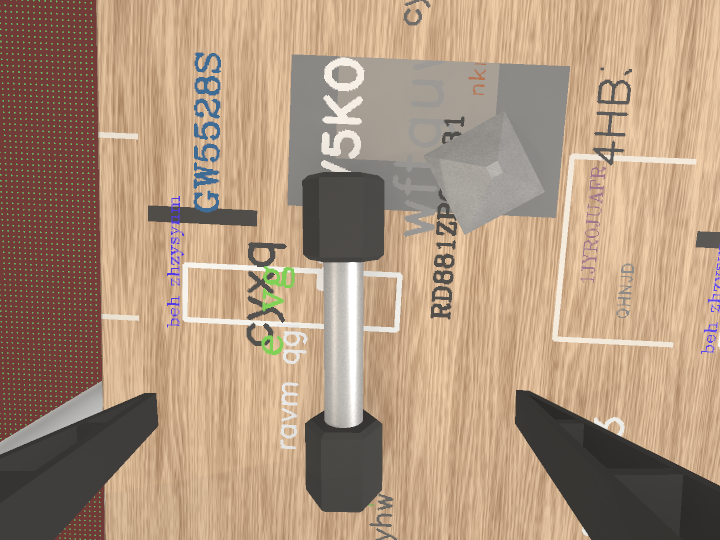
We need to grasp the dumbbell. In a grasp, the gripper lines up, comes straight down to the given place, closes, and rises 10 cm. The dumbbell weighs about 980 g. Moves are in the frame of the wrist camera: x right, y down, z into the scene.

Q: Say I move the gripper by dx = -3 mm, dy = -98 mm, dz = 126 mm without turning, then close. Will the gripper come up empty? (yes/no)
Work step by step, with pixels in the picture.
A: Open fingertips: [251, 170] and [433, 167]
Their height above the table: 29 mm
Way in: clear.
The fingers overlap it by 12 mm from their tips.
They meet a corner or a slope.
That's too steep for friction to hold.
Answer: yes

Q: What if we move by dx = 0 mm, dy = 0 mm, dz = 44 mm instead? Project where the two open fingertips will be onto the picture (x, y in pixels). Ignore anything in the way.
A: [208, 374] and [476, 372]
